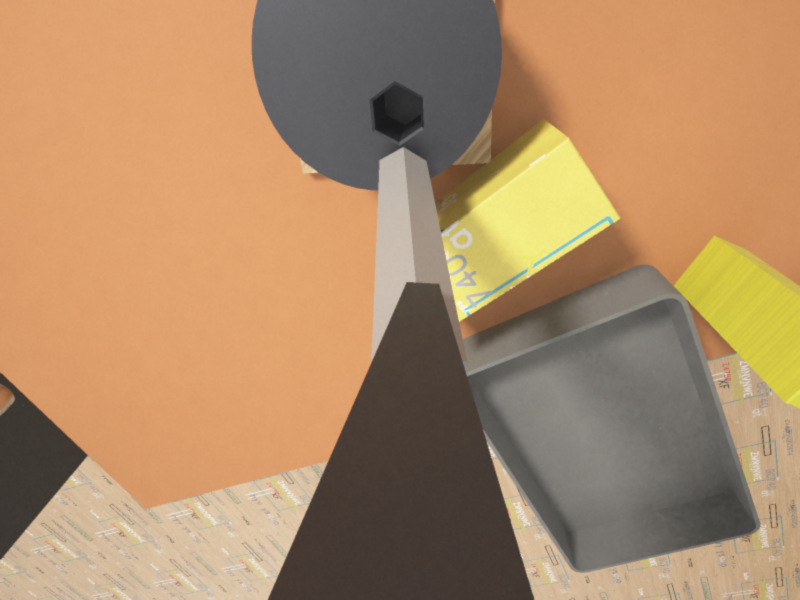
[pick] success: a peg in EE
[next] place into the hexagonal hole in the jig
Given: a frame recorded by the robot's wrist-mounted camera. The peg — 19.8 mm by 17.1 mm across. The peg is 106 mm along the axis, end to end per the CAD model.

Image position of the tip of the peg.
(402, 173)
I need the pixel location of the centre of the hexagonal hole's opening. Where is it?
(397, 114)
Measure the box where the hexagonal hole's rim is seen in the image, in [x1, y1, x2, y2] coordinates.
[372, 86, 421, 141]
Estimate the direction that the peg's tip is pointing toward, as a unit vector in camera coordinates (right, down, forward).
[-0.02, -0.58, 0.81]
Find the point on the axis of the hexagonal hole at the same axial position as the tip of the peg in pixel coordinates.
(395, 118)
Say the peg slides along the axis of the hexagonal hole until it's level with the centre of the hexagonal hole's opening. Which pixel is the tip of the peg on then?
(404, 167)
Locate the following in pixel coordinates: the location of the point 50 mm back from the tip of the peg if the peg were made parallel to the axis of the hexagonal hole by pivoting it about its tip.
(390, 220)
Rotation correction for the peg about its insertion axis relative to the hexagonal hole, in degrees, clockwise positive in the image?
-6
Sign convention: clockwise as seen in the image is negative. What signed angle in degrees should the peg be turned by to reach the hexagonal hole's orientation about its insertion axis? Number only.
6
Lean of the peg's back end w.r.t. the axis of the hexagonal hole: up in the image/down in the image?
Down
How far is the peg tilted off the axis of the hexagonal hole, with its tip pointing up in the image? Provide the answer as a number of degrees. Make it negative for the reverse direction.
6
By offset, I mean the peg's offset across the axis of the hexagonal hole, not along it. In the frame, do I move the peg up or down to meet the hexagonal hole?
up
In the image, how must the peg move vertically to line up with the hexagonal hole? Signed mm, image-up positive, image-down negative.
+19 mm
